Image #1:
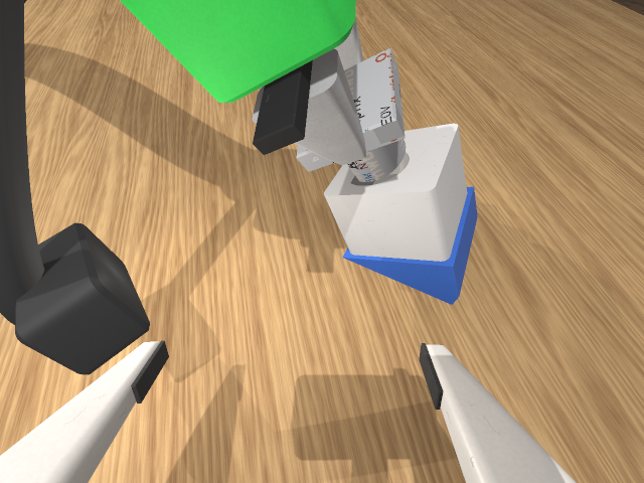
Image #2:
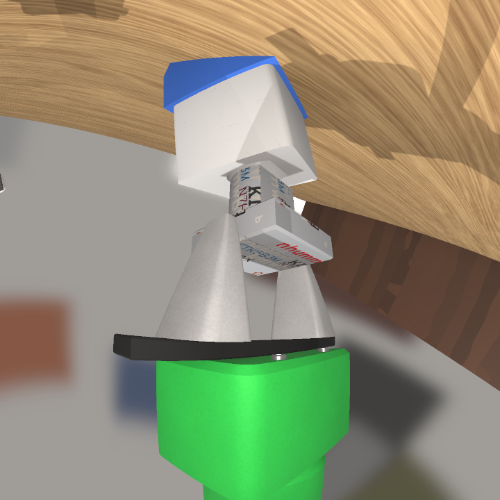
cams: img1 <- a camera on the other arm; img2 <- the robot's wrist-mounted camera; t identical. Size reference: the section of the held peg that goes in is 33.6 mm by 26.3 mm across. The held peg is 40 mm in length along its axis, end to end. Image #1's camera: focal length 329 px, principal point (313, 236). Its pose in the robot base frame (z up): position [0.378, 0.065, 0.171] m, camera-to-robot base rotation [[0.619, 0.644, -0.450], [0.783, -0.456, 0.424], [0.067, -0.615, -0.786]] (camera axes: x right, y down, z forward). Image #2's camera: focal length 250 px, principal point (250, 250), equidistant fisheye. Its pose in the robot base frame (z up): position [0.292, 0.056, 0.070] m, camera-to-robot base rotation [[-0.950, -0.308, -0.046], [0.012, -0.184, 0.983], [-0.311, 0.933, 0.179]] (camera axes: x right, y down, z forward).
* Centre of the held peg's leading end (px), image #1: (375, 156)
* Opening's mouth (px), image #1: (376, 166)
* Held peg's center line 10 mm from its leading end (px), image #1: (368, 144)
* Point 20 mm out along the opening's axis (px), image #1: (366, 133)
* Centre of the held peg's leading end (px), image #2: (262, 185)
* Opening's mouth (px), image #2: (260, 173)
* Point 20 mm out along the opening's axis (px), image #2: (266, 211)
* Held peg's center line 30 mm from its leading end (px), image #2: (264, 238)
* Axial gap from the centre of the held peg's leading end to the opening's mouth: 5.8 mm
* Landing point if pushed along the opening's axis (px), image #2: (260, 174)
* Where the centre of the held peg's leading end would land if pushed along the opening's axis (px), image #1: (378, 165)

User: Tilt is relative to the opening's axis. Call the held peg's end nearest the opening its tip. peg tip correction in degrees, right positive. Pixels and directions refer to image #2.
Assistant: -6

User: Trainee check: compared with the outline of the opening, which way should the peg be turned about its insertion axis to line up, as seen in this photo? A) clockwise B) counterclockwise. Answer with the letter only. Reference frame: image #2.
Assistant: A

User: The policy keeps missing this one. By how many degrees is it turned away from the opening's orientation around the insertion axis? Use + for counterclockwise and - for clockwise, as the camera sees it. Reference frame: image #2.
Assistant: 15°

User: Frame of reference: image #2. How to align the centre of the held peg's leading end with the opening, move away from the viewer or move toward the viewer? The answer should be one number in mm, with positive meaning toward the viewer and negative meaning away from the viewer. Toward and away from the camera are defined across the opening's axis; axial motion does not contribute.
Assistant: 1.2

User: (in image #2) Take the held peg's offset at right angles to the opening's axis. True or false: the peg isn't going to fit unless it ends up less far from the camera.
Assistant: True

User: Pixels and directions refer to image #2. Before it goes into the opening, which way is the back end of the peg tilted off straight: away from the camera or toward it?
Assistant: The back end is tilted 19° toward the camera.
